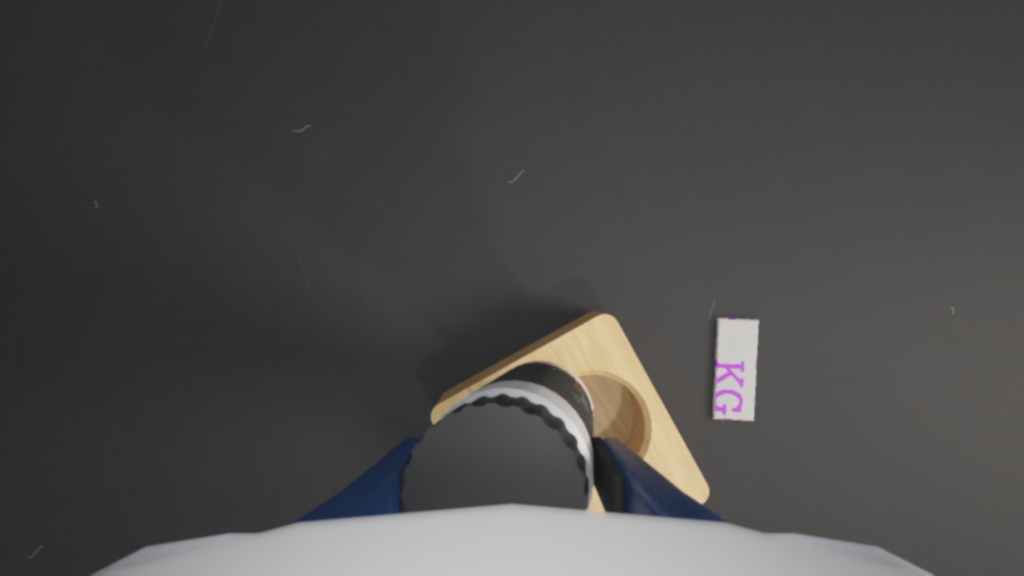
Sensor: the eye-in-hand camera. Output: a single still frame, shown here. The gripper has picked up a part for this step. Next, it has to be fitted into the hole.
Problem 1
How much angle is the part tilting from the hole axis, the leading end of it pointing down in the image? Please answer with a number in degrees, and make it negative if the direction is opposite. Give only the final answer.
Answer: 3
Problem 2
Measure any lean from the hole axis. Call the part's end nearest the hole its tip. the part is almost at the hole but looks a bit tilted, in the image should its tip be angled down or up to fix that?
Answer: its tip should be angled up.
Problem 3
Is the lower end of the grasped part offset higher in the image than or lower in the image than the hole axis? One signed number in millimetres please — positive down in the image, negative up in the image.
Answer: -9.9
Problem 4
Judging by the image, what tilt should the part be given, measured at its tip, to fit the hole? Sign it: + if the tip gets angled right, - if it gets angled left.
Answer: -9°
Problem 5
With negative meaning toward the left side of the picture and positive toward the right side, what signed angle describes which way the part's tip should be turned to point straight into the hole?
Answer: -9°
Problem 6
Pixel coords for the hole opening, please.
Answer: (593, 428)
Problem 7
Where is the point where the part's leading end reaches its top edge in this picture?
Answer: (541, 365)
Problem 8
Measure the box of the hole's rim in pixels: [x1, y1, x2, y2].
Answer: [539, 375, 646, 481]
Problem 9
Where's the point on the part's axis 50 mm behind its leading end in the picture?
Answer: (521, 446)
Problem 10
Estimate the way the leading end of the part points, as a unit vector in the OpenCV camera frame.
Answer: [0.15, 0.06, 0.99]
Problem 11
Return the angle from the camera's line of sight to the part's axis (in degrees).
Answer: 11 deg
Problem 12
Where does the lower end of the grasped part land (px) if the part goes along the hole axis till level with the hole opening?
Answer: (538, 402)
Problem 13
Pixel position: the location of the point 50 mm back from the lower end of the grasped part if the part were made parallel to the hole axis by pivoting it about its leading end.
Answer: (551, 458)
